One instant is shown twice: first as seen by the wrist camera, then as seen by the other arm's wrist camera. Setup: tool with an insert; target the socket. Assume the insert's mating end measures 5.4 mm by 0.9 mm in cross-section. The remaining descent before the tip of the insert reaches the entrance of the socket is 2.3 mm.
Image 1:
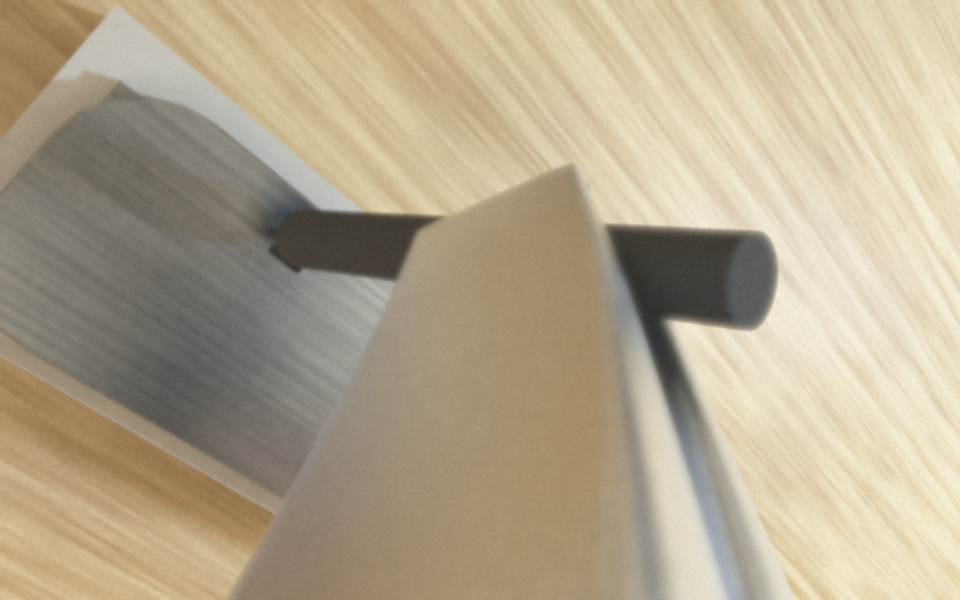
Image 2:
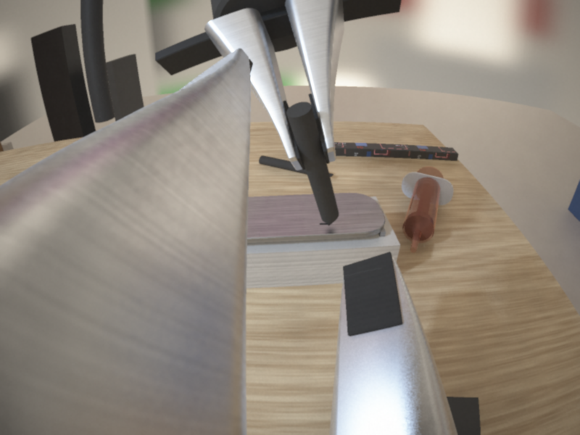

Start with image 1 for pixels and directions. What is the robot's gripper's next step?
Tilt the insert's rear end 24° to the left and 4° toward the bottom of the picture, pivoting on its tip. Roll it 31° clockwise, as seen from its rear end. Move the insert 0.8 mm to the right and 3.8 mm toward the bottom of the picture. Then push it straight in.
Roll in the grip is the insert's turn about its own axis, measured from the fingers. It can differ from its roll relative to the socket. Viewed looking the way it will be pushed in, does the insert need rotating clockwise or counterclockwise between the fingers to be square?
clockwise
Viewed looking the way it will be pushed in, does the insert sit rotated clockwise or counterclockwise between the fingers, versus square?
counterclockwise
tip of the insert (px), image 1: x=280, y=236
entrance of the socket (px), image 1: x=285, y=259
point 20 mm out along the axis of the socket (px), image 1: x=310, y=286
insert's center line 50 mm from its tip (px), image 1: x=547, y=261
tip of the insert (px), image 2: x=332, y=222
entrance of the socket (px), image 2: x=325, y=223
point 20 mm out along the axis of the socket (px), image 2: x=326, y=190
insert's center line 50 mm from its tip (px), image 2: x=312, y=153
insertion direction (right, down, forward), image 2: [0.02, 0.82, 0.57]
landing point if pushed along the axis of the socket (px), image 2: x=331, y=226
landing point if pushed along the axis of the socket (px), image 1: x=278, y=234
